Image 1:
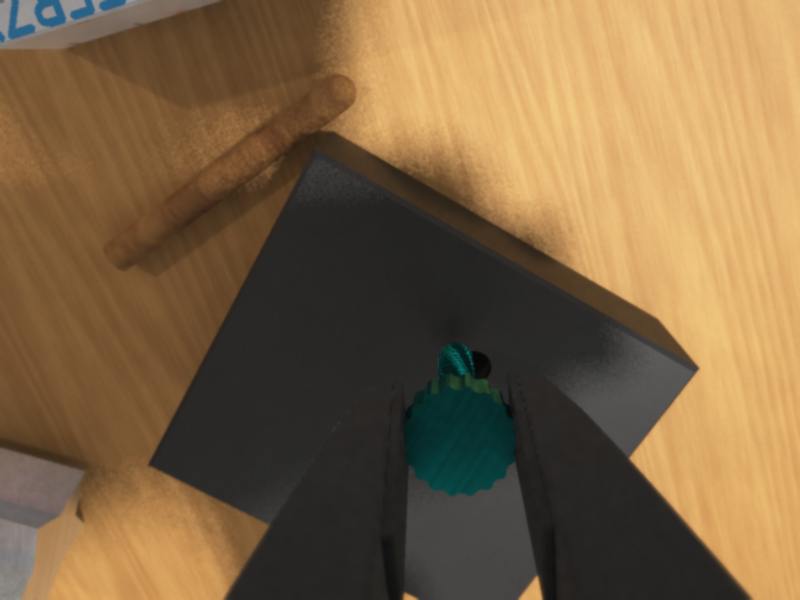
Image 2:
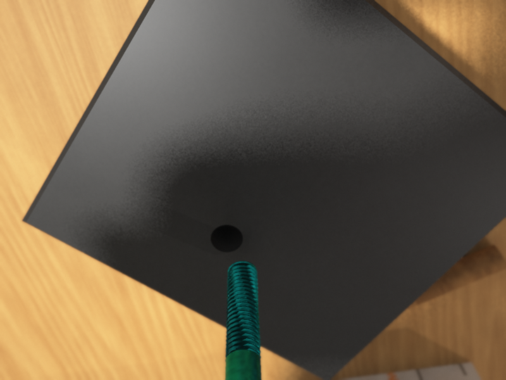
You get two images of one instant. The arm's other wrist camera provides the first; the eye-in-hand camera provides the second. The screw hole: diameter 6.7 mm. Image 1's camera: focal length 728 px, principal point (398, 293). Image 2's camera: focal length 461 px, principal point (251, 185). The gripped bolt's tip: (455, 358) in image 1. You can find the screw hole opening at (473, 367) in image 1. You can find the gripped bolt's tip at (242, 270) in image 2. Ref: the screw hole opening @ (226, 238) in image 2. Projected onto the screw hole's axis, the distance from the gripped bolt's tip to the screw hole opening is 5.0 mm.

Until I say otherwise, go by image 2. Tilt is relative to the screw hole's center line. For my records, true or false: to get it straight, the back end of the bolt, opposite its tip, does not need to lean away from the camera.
True
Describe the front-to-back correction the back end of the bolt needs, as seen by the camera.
Leaning toward the camera
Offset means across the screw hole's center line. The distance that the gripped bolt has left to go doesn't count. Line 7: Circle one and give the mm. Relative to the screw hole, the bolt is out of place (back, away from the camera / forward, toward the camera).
Back, away from the camera, 4.3 mm
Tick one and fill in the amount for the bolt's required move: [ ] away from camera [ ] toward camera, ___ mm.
Toward camera, 4.3 mm
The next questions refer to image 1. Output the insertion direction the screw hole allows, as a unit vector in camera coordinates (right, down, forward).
[0.04, -0.32, 0.95]
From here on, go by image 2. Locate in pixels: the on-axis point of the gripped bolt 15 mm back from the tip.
(242, 332)
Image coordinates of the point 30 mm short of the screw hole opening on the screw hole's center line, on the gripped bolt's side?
(220, 347)
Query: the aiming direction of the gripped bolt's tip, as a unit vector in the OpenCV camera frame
[-0.02, -0.57, 0.82]
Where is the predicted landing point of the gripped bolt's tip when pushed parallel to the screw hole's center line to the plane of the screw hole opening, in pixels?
(242, 256)
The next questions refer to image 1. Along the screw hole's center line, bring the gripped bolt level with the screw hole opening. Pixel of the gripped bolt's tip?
(454, 347)
